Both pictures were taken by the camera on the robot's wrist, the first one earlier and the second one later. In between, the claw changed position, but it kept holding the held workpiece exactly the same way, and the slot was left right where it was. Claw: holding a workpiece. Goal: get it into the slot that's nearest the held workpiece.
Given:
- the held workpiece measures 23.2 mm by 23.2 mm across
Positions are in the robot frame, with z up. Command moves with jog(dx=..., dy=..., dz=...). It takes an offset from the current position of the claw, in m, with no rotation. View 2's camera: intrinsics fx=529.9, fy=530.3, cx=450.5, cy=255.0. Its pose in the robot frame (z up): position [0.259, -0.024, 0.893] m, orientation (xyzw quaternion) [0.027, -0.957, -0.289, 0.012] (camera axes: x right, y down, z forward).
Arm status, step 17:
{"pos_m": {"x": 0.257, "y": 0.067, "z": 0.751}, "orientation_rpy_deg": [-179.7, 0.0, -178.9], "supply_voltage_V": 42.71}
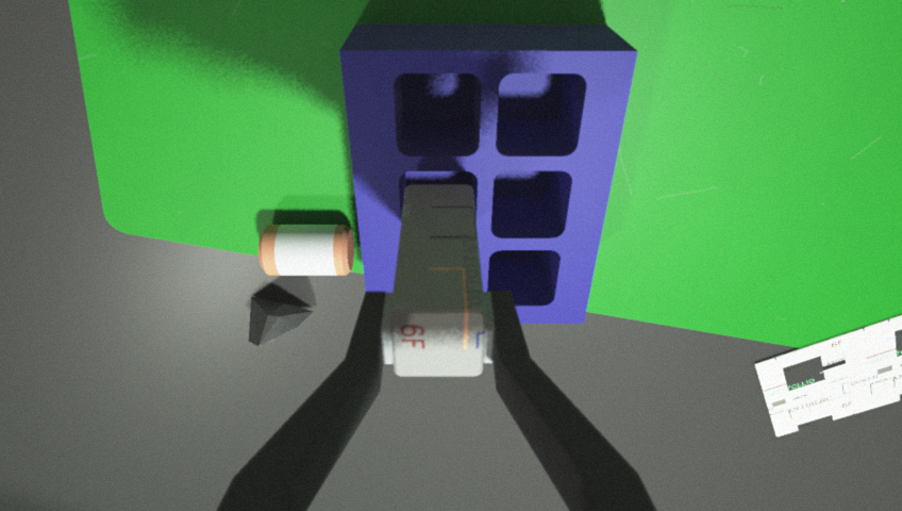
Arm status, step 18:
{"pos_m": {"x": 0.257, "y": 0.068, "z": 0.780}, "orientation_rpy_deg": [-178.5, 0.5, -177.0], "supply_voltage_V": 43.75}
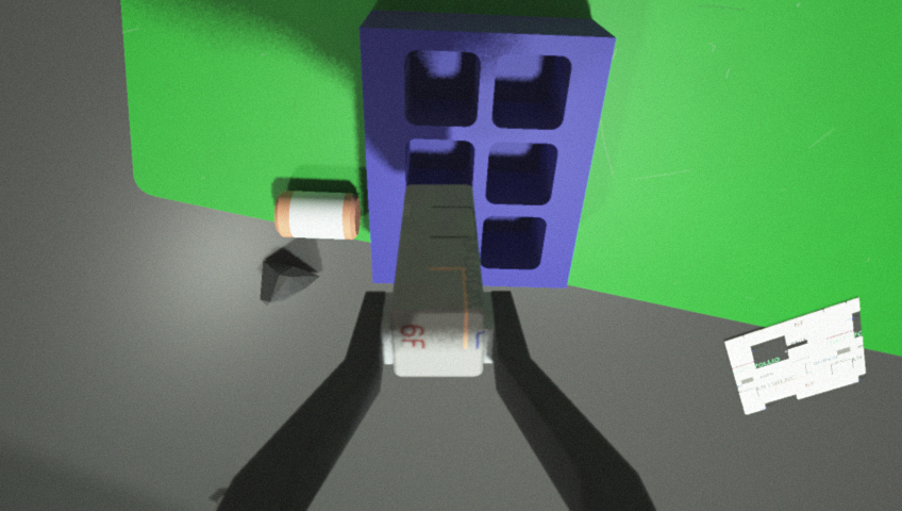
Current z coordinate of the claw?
0.780 m
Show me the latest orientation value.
[-178.5, 0.5, -177.0]
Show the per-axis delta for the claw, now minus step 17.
{"x": 0.000, "y": 0.001, "z": 0.029}
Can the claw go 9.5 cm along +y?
jog(dx=0.000, dy=0.095, dz=0.000)
